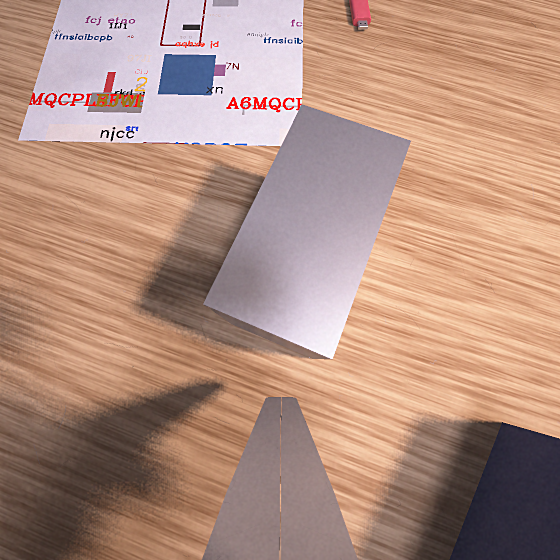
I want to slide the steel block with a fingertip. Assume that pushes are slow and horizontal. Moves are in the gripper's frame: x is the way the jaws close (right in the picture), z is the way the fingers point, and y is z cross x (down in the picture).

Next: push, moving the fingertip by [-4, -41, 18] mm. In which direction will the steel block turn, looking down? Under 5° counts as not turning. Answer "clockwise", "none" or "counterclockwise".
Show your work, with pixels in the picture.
The push goes from [281, 400] to [272, 298].
In the picture, it goes mostly up.
The center of mass is at [308, 246]. Projected to the push's height, it's at [310, 236].
The push's line passes left of the center of mass.
Pushing up, left of the center of mass, turns it clockwise.
Answer: clockwise

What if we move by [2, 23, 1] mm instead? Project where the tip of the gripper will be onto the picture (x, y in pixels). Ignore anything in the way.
[286, 447]

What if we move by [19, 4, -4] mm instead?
[326, 416]
